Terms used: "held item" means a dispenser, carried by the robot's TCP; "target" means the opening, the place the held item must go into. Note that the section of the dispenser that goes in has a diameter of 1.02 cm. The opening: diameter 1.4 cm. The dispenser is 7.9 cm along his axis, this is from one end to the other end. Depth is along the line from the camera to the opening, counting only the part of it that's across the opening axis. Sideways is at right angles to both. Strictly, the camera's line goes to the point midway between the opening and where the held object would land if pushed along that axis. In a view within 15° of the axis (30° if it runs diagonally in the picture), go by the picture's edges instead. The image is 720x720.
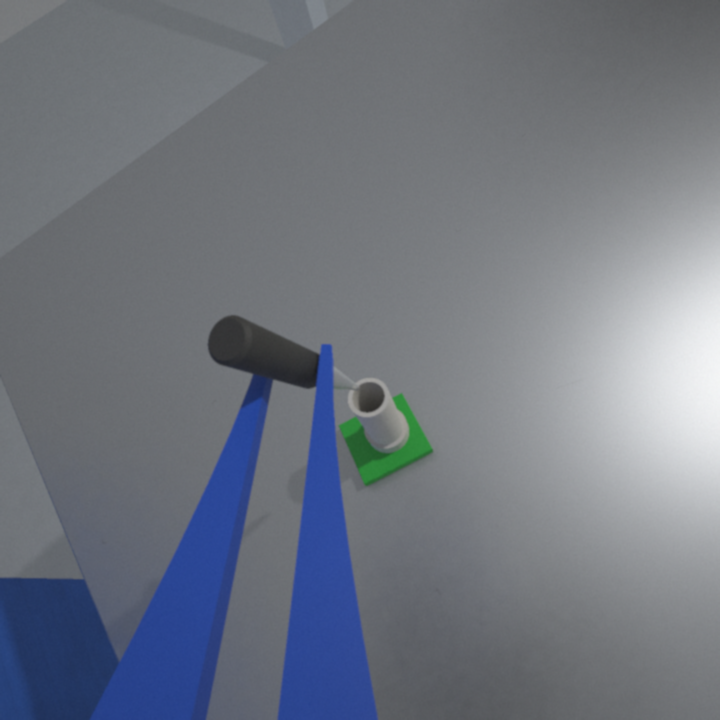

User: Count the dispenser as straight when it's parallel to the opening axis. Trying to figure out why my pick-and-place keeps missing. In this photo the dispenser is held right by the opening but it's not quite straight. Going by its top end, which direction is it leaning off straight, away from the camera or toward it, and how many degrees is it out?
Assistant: Toward the camera, 10.5°
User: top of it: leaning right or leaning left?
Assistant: left
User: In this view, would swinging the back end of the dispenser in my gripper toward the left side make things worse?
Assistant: Yes
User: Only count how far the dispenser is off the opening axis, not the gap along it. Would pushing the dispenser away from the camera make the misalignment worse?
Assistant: No
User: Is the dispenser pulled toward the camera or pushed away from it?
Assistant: pulled
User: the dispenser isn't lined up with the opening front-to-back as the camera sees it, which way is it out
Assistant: forward, toward the camera
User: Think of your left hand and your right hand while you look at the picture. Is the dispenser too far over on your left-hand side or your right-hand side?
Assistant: It's too far over on the left-hand side.
